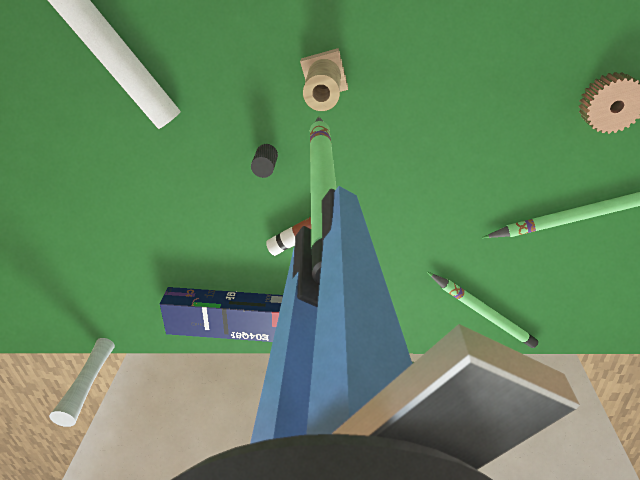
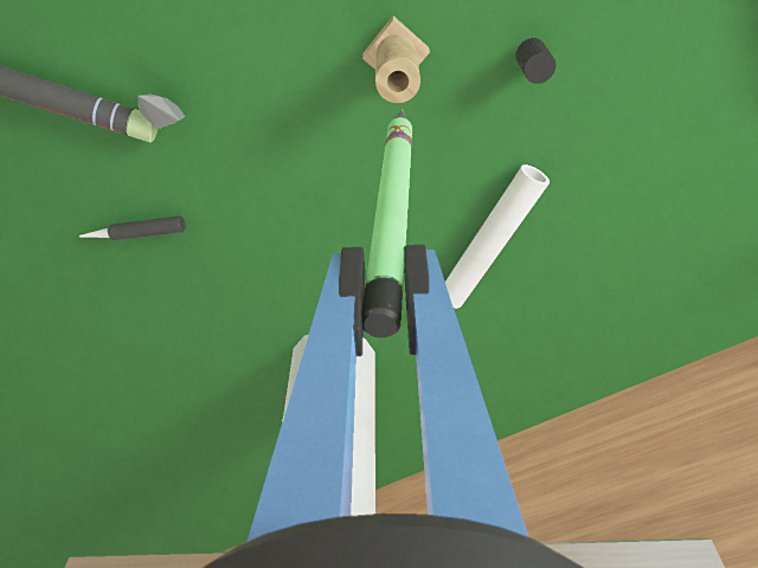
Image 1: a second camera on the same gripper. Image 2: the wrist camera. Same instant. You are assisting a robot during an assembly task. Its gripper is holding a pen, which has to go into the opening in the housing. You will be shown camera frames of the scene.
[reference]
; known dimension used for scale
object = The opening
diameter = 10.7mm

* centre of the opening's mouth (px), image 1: (321, 93)
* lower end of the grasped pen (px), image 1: (318, 117)
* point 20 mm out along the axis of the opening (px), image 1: (319, 104)
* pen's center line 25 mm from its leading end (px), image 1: (319, 133)
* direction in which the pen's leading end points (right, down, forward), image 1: [-0.03, -0.54, 0.84]
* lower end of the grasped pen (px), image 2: (402, 110)
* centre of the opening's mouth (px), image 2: (398, 81)
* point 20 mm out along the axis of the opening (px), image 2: (399, 98)
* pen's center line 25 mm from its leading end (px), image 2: (399, 133)
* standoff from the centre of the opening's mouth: 35.4 mm
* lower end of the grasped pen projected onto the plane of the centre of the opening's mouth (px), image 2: (399, 78)
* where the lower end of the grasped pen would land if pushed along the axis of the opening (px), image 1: (322, 95)
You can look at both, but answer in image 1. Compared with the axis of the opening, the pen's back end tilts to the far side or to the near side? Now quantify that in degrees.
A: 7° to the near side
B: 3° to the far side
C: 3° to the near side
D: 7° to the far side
C
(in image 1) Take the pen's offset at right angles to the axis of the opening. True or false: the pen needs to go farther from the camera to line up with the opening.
False
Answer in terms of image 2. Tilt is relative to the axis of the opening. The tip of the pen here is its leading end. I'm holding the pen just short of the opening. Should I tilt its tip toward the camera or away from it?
Toward the camera.
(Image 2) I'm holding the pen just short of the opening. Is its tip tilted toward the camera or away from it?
Away from the camera.
